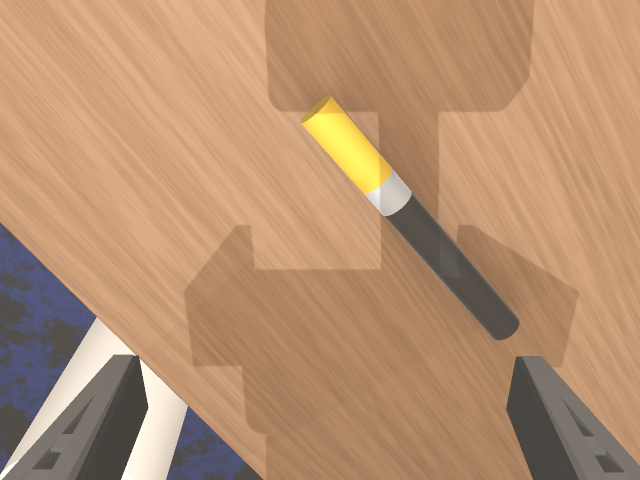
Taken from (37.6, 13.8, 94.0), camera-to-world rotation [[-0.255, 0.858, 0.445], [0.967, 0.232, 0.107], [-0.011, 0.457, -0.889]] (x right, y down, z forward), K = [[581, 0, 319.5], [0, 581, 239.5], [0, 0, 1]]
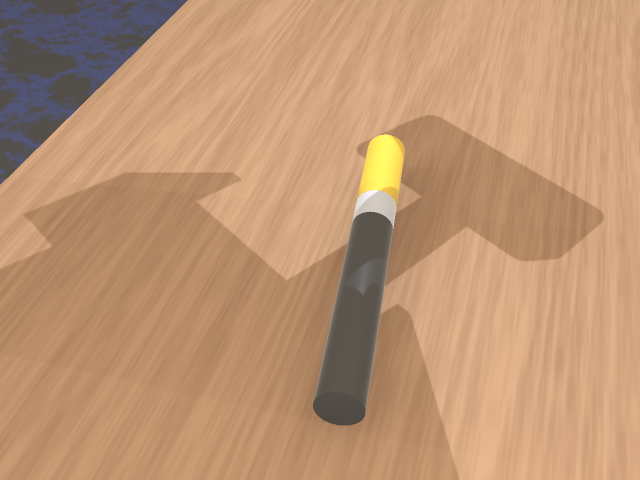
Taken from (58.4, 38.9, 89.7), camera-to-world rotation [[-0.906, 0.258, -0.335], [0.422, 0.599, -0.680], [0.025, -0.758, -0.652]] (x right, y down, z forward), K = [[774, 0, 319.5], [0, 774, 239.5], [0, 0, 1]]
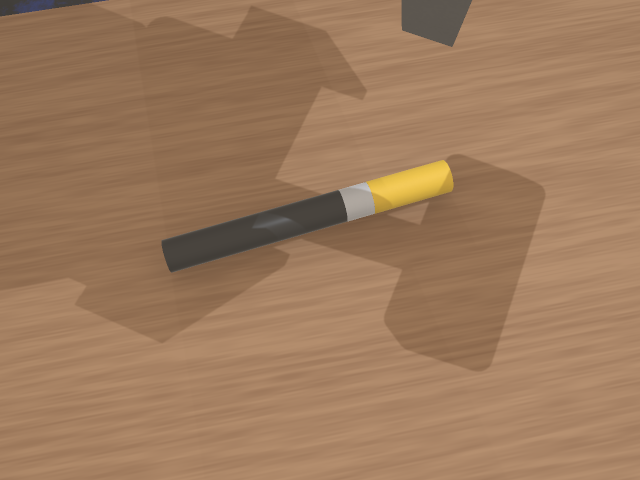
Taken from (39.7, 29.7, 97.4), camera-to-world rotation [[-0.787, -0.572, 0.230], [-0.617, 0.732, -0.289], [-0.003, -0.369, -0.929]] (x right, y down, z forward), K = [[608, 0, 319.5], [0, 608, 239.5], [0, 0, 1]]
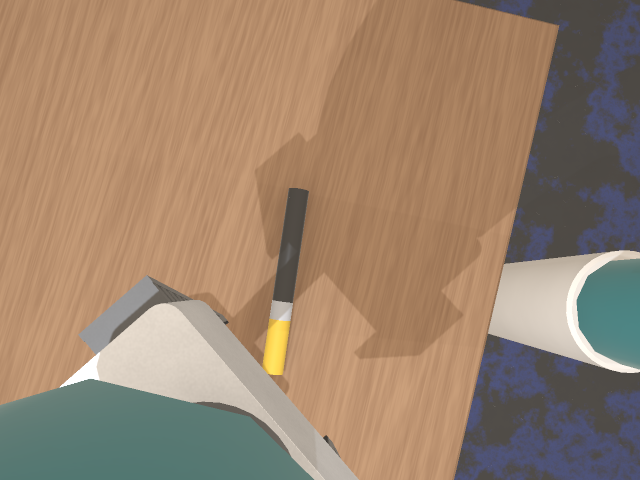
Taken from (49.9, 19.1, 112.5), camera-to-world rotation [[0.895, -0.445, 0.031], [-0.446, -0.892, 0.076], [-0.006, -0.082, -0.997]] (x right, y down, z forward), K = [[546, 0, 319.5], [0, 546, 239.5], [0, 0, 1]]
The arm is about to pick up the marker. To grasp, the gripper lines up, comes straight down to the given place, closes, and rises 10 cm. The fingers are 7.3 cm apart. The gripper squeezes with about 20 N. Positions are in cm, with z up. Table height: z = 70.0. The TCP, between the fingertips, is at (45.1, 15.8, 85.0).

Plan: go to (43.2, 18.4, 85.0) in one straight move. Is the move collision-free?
Yes.
